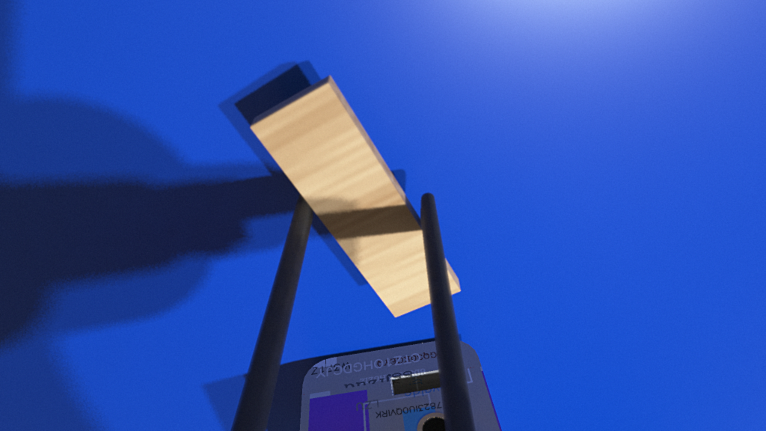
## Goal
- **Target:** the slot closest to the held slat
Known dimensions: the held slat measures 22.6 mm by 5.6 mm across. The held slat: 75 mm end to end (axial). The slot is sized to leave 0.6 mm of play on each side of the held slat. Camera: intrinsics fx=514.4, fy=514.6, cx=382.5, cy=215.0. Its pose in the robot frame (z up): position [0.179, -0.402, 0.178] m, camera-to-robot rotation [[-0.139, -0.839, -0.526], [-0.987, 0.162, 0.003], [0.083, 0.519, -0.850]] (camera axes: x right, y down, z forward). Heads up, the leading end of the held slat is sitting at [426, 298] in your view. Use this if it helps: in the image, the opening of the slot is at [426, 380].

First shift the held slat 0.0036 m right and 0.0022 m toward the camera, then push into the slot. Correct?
Not yet. That move goes the wrong way. Swing the held slat's back end 21 deg right, pivoting on its tip. Twist it 5 deg counterclockwise, as seen from its back end. Shift the held slat 0.0036 m left and 0.0022 m toward the camera. Then slide it straight in.

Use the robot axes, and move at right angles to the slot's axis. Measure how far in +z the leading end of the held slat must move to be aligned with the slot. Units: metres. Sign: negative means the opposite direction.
0.0020

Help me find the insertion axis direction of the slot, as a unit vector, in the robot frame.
[-1.00, 0.00, 0.00]

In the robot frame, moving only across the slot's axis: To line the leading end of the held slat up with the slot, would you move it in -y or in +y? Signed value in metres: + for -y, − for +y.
-0.0037

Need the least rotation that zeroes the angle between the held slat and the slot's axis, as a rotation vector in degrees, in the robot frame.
[0, 0, -21]

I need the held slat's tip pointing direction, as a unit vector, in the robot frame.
[-0.93, -0.36, -0.01]

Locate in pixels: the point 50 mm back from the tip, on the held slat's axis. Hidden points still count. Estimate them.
[343, 178]

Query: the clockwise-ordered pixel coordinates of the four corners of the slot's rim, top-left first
[391, 378], [458, 367], [462, 383], [393, 394]

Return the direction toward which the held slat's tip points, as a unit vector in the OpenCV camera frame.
[0.49, 0.72, 0.50]

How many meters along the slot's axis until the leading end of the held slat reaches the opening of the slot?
0.0354 m

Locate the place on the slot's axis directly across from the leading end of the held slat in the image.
[416, 304]

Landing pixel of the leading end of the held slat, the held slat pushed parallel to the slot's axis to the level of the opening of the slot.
[436, 374]
